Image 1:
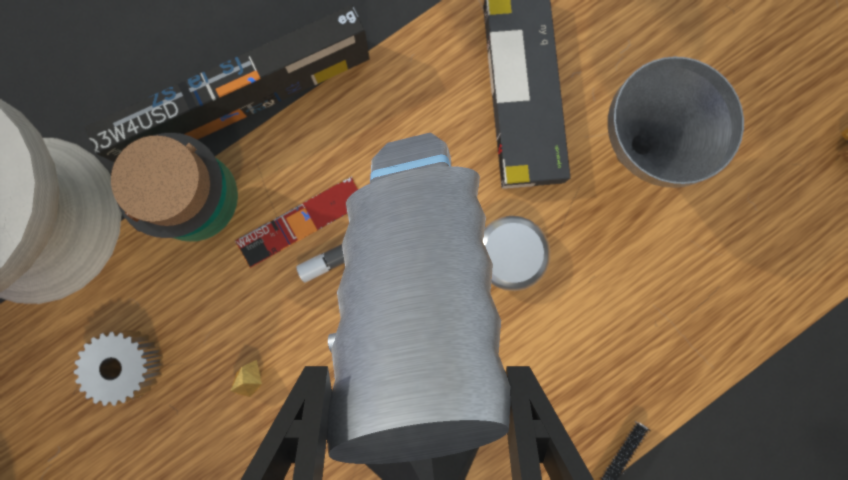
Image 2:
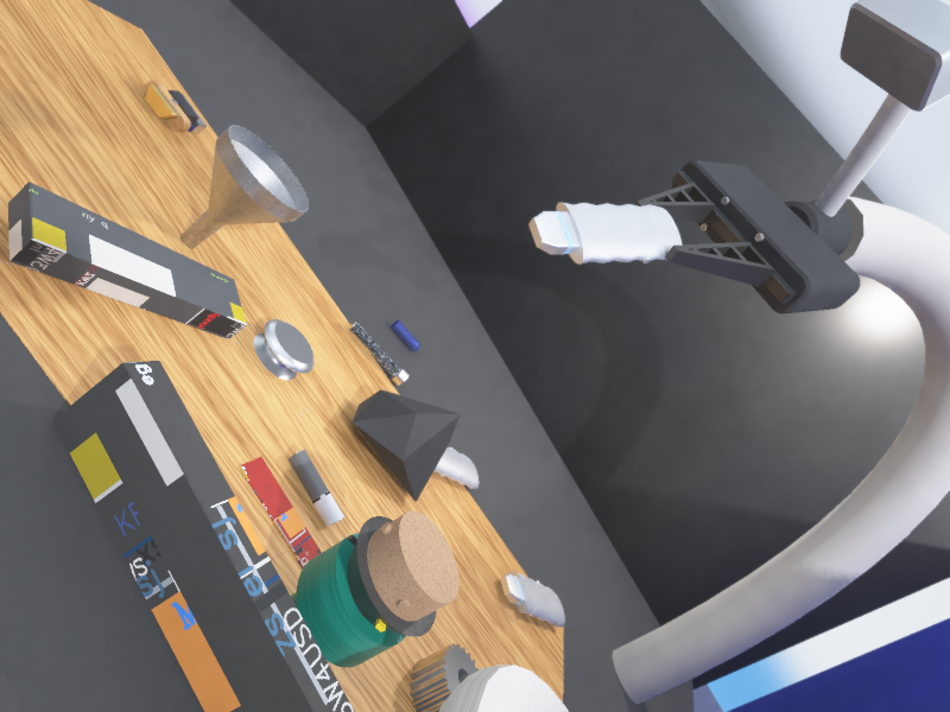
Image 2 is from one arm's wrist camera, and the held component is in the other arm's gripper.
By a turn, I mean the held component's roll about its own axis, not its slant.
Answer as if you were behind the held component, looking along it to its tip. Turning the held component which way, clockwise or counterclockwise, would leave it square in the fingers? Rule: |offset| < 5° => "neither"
clockwise
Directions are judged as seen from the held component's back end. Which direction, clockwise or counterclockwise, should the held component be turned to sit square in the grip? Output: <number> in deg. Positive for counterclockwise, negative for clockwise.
-15.6
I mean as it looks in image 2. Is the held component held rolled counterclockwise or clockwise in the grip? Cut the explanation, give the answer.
clockwise
